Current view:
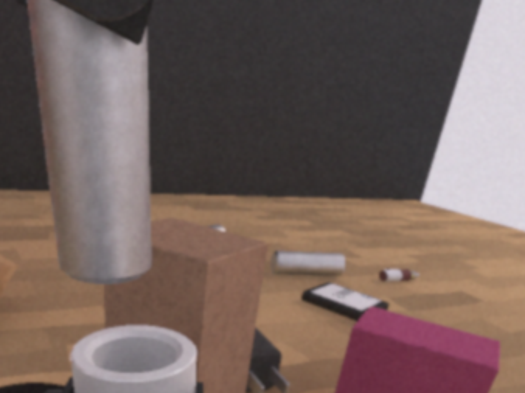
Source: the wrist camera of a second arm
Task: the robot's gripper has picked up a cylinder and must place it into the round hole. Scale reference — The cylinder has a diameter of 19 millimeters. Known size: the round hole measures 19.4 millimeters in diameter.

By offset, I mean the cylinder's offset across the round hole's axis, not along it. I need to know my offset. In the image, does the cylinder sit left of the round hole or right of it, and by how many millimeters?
Left of it, 5.1 mm
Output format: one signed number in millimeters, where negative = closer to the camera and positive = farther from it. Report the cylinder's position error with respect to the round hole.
2.5
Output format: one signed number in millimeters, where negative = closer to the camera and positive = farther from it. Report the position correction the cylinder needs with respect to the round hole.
-2.5
